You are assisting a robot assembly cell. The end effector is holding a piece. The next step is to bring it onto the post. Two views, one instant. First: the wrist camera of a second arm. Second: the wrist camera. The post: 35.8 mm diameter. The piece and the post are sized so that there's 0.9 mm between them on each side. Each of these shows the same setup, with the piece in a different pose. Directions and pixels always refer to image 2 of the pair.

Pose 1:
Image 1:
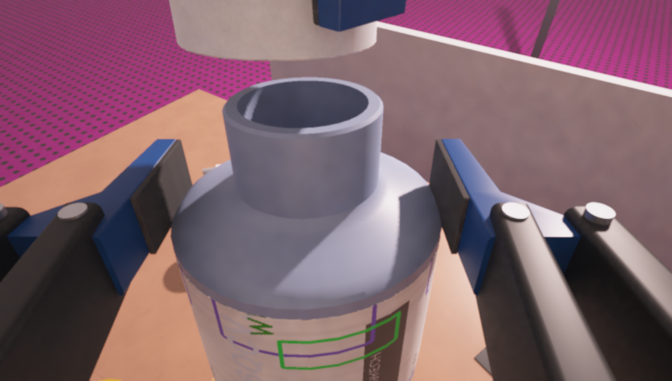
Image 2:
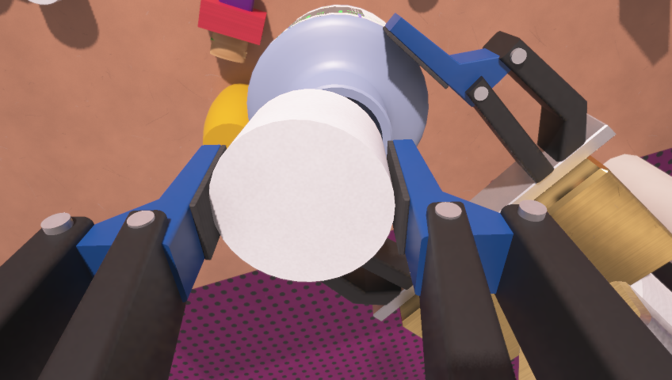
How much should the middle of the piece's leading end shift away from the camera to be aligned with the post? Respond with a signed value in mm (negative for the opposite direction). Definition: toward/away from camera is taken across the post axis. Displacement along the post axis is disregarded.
-1.7
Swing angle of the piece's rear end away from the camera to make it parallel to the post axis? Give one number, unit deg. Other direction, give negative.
2
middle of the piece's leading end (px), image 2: [313, 160]
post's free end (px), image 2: [336, 141]

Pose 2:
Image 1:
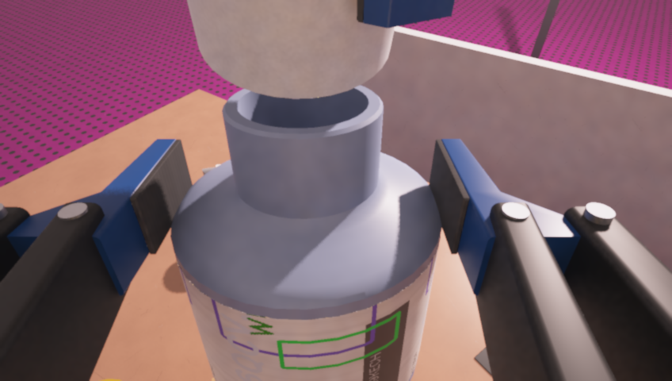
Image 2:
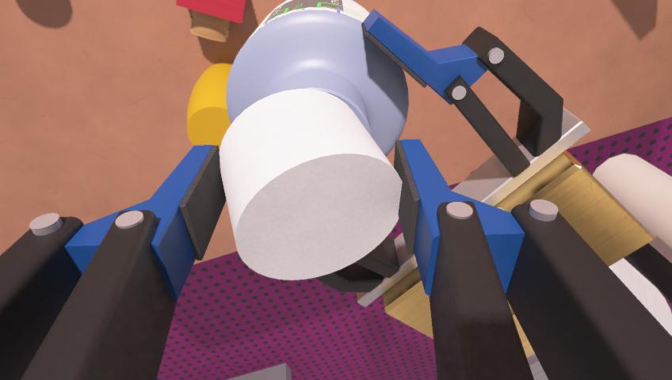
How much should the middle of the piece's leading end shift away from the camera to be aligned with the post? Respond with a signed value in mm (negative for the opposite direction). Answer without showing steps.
1.9
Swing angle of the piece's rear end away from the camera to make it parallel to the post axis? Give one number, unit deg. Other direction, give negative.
-7
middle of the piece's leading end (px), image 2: [294, 154]
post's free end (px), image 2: [315, 143]

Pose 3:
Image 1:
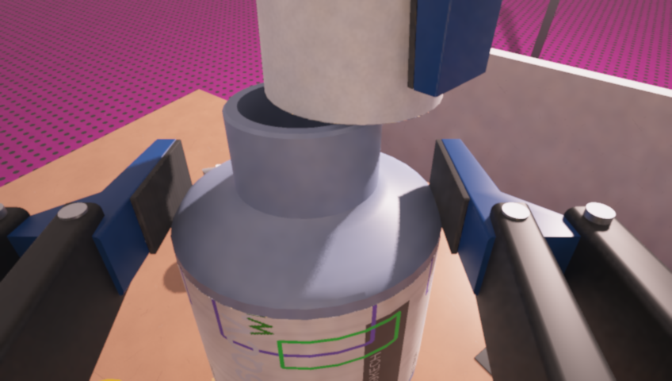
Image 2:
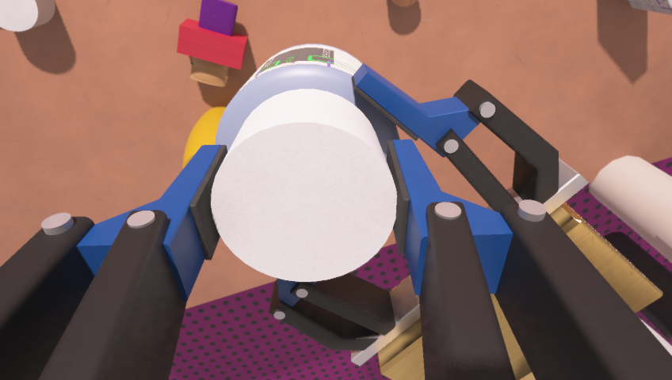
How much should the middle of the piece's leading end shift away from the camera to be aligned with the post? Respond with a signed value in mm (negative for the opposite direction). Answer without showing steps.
13.1
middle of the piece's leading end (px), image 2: [308, 160]
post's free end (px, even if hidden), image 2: [303, 197]

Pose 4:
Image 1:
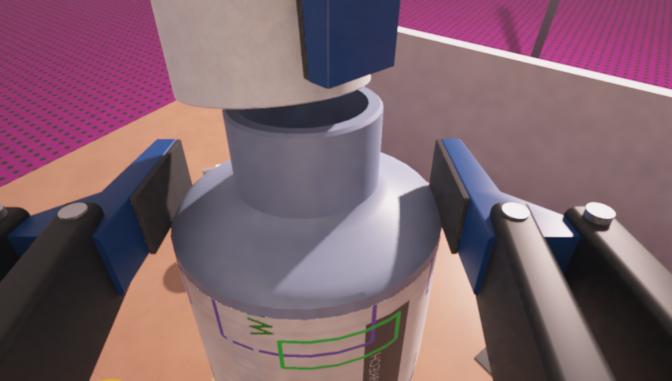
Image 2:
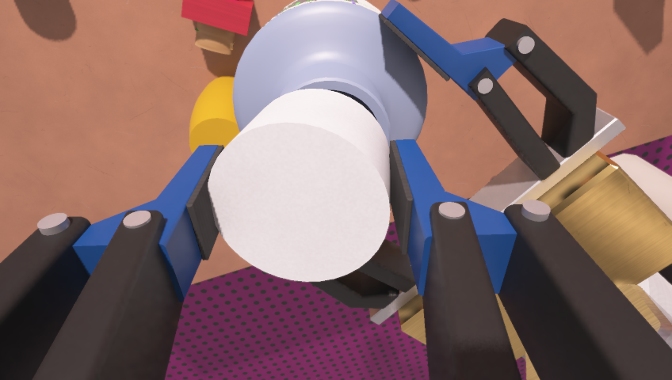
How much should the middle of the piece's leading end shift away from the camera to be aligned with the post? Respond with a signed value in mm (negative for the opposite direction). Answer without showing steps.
-5.0
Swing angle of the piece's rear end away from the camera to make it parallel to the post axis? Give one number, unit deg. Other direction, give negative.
1
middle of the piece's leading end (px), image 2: [317, 160]
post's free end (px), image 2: [330, 139]

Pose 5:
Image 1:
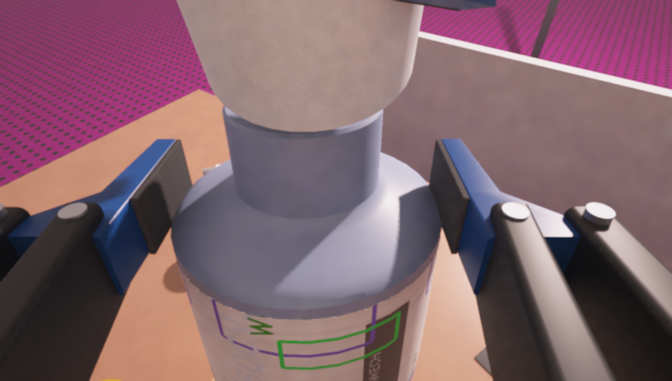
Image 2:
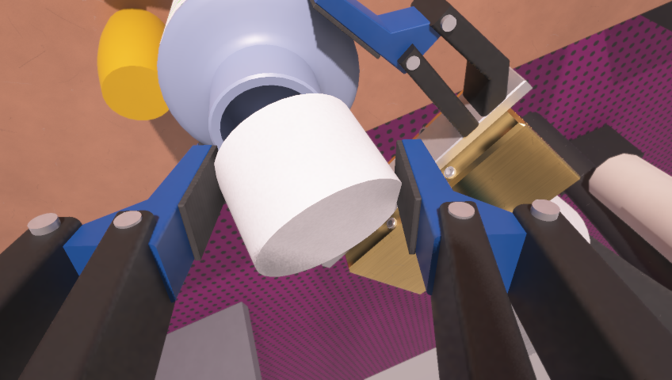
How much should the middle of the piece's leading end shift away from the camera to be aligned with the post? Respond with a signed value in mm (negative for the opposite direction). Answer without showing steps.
-0.2
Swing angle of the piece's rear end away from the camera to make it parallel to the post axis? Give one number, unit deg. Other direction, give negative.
-17
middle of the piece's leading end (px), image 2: [287, 150]
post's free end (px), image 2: [271, 129]
